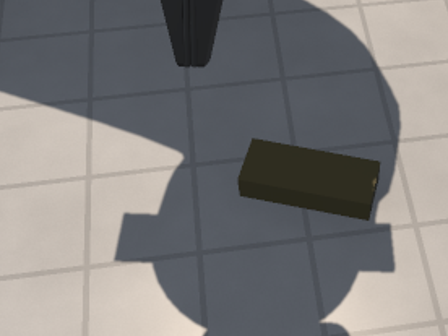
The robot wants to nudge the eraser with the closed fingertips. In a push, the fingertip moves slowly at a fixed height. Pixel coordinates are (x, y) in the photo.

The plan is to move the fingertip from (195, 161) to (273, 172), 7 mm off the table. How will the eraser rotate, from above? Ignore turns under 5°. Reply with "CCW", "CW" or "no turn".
no turn
